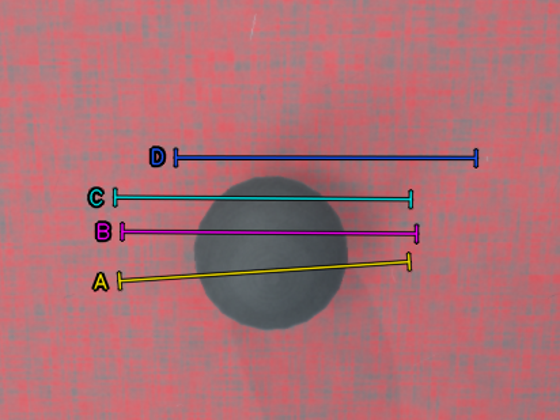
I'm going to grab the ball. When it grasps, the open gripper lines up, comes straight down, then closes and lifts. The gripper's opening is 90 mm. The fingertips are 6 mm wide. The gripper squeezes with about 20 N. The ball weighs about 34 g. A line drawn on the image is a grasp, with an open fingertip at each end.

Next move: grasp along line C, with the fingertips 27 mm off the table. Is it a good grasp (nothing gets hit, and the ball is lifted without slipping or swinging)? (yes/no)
no
